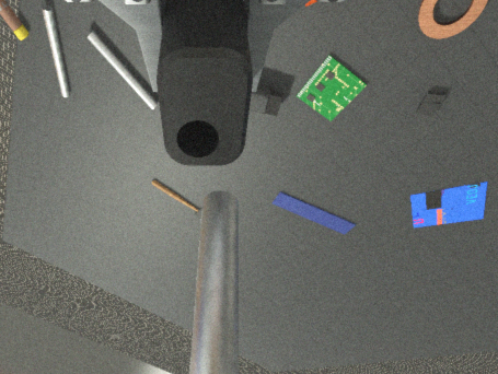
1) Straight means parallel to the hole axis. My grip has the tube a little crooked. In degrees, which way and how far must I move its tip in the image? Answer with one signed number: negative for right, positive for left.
3.0°
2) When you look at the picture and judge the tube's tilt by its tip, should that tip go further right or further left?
The tip should go further left.
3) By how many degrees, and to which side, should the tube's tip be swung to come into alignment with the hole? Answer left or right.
3.0 degrees, left
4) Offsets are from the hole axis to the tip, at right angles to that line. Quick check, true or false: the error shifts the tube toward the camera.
False
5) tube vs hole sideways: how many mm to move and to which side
6.2 mm, left
